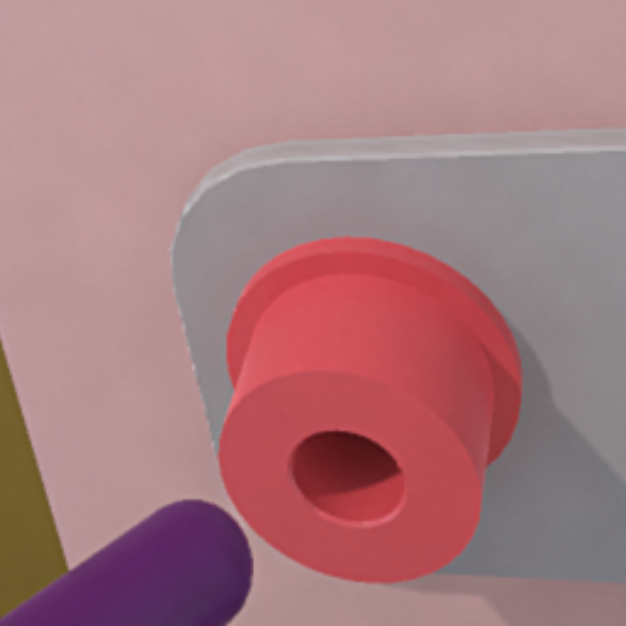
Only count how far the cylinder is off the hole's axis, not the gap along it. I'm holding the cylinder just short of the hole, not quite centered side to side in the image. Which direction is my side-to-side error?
Leftward.

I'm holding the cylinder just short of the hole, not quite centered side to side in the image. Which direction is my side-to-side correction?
Rightward.

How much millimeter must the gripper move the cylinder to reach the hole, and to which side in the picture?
6.0 mm to the right

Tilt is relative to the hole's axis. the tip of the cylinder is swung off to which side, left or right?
right

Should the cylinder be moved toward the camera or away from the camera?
away from the camera

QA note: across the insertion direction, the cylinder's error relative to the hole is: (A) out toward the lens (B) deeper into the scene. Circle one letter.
A
